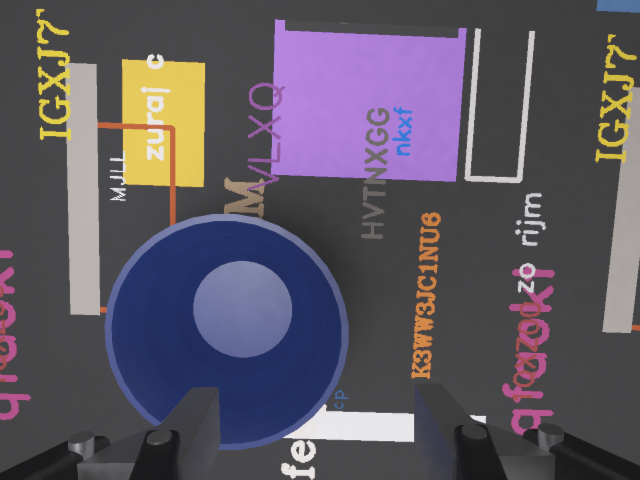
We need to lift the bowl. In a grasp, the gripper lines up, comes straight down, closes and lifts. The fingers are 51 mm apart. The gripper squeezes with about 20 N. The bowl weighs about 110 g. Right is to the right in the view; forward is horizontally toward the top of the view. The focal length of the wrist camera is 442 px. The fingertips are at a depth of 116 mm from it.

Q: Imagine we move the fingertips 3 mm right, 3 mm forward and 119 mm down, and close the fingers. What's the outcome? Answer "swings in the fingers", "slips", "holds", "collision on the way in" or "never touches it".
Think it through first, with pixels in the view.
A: Open fingertips: (273, 297) and (369, 296)
Their height above the table: 46 mm
Way in: clear.
The fingers overlap it by 8 mm from their tips.
Width at the pads: 13 mm
Once gripped, the pads press on it about 15° from head-on.
Weight: about 110 g
Center of mass: (237, 318), 59 mm horizontally from the middle of where it's gripped
That's more twist than the pads can resist.
Answer: swings in the fingers

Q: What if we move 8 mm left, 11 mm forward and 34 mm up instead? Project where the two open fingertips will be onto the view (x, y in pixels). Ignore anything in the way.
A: (135, 454) and (414, 449)

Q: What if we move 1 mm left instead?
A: (214, 416) and (408, 413)
